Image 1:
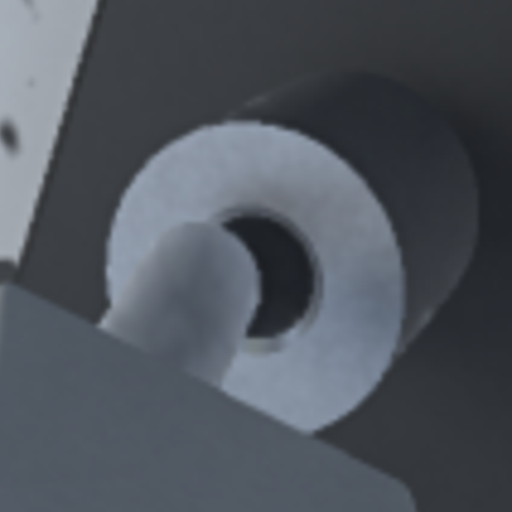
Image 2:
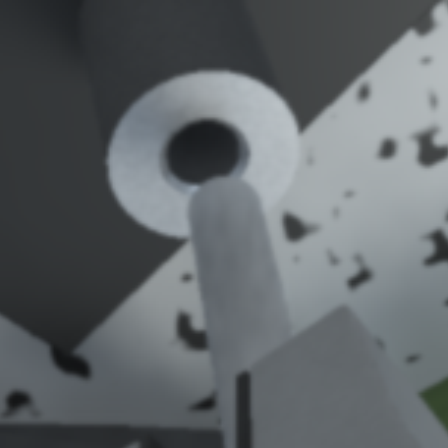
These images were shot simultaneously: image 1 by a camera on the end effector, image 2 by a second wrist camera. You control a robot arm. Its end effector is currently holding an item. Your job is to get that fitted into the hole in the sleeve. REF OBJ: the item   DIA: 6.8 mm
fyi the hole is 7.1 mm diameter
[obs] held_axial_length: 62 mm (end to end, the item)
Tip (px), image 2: (224, 210)
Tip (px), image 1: (199, 283)
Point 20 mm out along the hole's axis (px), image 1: (150, 361)

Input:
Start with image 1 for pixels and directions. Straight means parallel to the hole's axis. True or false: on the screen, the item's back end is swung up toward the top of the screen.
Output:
False

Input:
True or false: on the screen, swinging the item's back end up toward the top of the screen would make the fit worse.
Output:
False
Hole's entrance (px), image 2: (204, 158)
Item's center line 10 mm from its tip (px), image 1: (169, 339)
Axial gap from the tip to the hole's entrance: 6.6 mm
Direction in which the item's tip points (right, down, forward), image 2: [-0.09, -0.53, 0.85]
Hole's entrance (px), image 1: (252, 279)
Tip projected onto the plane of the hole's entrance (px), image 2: (212, 171)
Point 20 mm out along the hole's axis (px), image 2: (244, 286)

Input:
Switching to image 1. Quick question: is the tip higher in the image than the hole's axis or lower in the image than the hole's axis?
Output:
Higher

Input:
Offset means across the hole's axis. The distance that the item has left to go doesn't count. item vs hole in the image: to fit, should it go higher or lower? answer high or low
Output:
low

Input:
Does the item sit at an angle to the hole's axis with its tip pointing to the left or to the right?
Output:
Left
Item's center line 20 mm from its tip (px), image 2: (248, 326)
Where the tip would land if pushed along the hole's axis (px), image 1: (230, 259)

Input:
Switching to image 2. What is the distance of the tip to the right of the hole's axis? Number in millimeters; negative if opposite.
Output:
+0.3
